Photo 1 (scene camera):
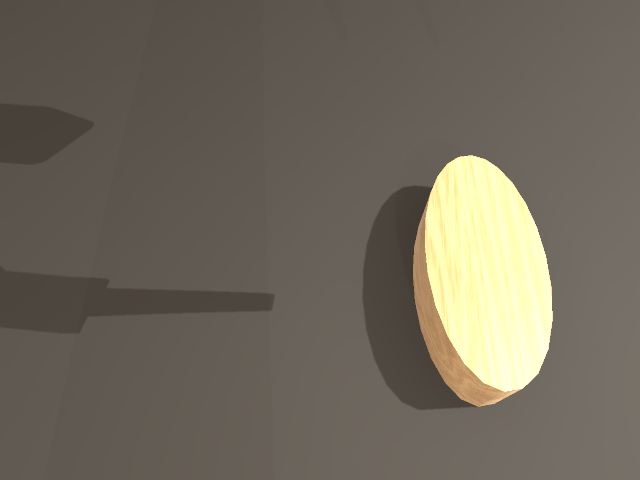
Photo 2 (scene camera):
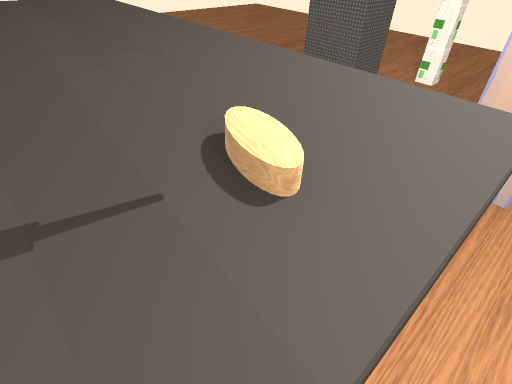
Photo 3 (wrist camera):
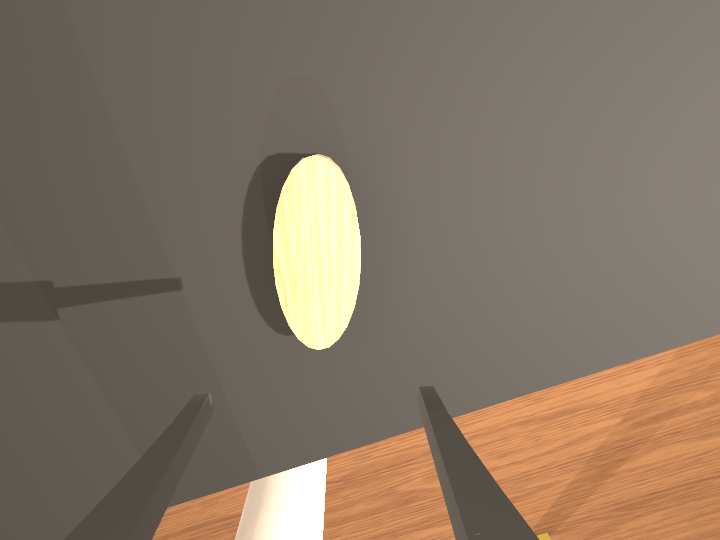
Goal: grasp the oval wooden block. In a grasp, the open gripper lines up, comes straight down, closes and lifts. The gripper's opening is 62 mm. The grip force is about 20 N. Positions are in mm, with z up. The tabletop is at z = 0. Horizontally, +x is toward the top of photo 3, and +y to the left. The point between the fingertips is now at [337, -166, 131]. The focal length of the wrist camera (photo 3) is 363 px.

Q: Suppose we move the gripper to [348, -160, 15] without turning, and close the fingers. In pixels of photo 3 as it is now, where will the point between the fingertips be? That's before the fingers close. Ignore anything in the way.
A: [319, 254]

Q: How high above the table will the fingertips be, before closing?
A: 15 mm

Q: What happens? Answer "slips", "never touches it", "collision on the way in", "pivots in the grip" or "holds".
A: holds

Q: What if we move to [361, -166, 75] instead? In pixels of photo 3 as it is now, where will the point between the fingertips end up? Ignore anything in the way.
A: [323, 266]
